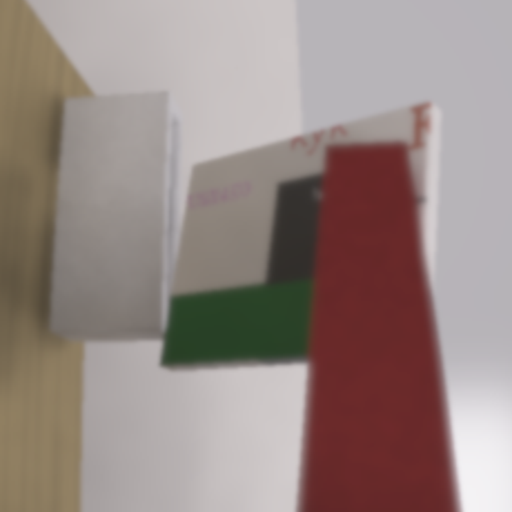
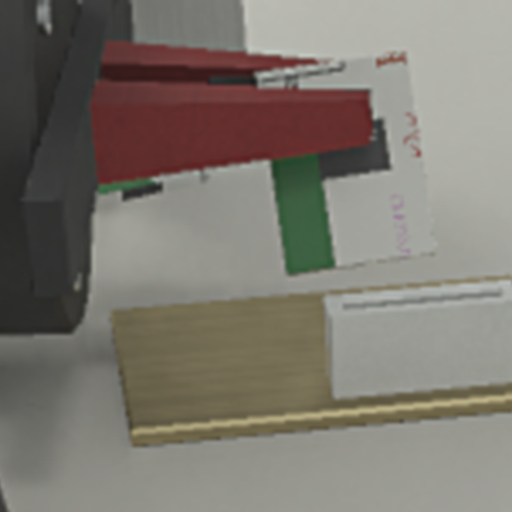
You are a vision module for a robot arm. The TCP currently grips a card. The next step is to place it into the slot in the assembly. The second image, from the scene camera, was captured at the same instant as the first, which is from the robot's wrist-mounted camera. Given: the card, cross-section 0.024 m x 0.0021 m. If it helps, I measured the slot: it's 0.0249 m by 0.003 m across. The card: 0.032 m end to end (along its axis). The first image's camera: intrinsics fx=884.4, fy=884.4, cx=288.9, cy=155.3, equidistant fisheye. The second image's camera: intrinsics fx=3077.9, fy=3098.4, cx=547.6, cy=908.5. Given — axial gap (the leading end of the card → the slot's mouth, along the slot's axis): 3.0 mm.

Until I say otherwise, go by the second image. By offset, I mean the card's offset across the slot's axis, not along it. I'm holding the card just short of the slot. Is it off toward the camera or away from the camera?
It's off away from the camera.
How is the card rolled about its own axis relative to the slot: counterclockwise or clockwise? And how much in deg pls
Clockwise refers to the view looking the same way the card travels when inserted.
8° clockwise
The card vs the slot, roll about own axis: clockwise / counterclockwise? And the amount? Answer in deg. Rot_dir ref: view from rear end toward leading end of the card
8° clockwise
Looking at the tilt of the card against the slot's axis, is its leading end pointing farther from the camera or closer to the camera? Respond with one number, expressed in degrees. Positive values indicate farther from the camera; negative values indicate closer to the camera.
-33
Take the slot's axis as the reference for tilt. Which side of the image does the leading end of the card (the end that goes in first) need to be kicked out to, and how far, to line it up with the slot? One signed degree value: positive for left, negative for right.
6°
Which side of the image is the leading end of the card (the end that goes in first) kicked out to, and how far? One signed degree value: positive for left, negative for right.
-6°
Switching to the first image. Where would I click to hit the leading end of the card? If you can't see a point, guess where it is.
(181, 264)
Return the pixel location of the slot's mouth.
(172, 215)
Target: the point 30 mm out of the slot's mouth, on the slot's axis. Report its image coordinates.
(417, 203)
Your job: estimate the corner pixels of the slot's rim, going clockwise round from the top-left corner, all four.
(173, 117), (178, 126), (173, 316), (167, 312)
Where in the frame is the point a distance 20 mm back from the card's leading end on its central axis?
(324, 240)
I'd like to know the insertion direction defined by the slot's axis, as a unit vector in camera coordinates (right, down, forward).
[-0.99, 0.05, 0.09]
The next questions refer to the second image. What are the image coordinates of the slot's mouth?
(421, 297)
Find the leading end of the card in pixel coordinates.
(361, 265)
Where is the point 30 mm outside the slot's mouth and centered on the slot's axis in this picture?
(413, 111)
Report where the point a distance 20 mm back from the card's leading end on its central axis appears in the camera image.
(342, 139)
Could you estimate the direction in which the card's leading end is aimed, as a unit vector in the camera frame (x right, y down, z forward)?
[0.15, 0.99, 0.02]
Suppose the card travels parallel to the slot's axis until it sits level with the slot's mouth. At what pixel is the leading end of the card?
(362, 283)
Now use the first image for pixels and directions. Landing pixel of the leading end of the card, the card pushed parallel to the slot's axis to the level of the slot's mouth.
(155, 265)
